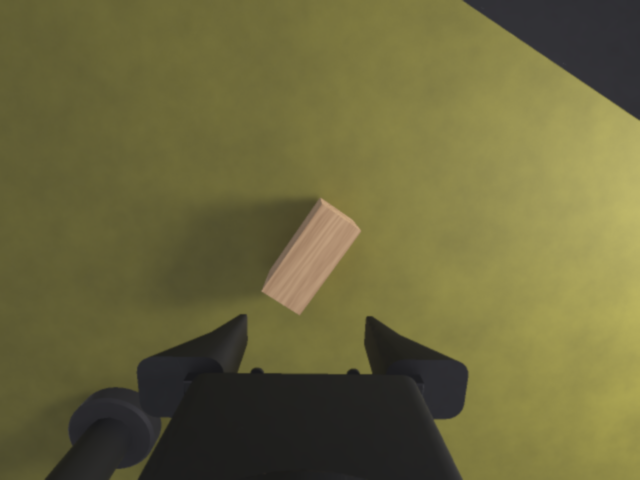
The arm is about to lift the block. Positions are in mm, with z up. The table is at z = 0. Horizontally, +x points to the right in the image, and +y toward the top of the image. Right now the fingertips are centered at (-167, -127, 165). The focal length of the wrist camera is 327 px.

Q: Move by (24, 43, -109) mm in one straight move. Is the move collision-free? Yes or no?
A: Yes

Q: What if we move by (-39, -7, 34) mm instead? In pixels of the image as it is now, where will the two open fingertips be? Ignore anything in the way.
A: (137, 385) and (284, 386)

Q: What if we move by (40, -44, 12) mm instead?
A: (327, 417) and (444, 418)

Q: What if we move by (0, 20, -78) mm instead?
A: (266, 251) and (348, 253)

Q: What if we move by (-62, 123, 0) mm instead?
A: (84, 63) and (228, 69)
